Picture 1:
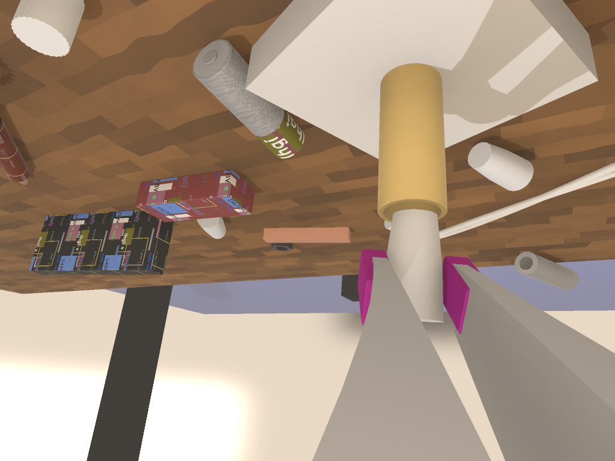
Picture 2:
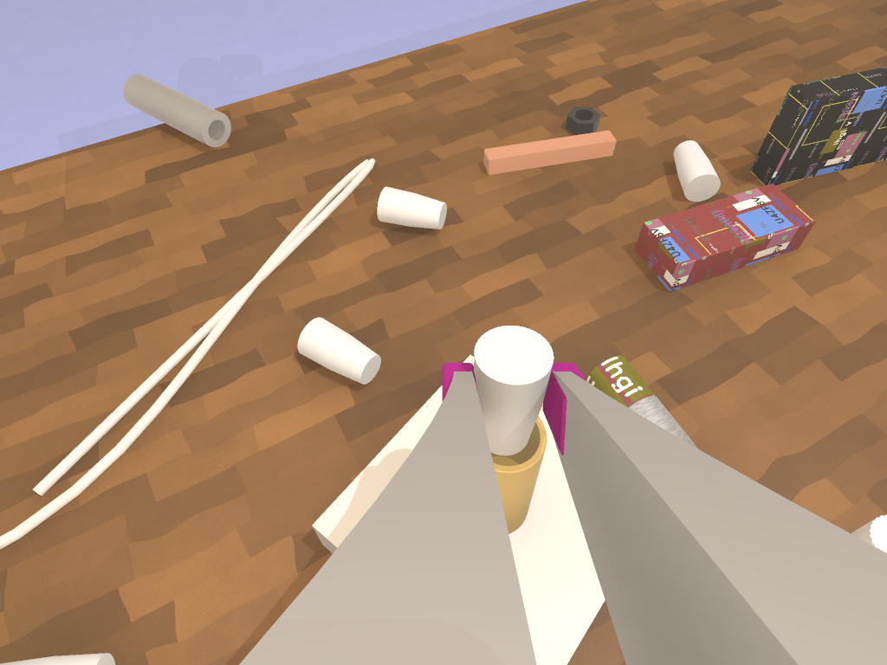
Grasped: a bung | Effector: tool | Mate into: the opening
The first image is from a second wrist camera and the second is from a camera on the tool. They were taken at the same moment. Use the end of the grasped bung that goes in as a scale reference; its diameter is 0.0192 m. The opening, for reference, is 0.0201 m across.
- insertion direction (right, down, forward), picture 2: [0.01, 0.60, 0.80]
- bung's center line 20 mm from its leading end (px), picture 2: (508, 392)
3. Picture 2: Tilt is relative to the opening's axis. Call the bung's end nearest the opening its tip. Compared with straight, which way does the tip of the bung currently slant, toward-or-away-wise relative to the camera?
Toward the camera
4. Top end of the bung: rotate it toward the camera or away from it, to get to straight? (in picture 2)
Toward
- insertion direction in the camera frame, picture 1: [0.08, -0.94, 0.34]
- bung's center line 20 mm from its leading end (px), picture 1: (413, 271)
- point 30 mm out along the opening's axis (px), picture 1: (412, 296)
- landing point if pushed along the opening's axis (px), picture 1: (414, 213)
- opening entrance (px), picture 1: (411, 212)
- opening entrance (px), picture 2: (506, 434)
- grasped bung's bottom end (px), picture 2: (503, 433)
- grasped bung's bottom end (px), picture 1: (414, 215)
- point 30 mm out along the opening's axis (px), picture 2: (514, 381)
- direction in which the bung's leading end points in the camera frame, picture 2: [0.00, 0.69, 0.73]
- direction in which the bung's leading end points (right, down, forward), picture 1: [0.09, -0.97, 0.24]
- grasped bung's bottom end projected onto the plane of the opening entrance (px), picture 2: (503, 435)
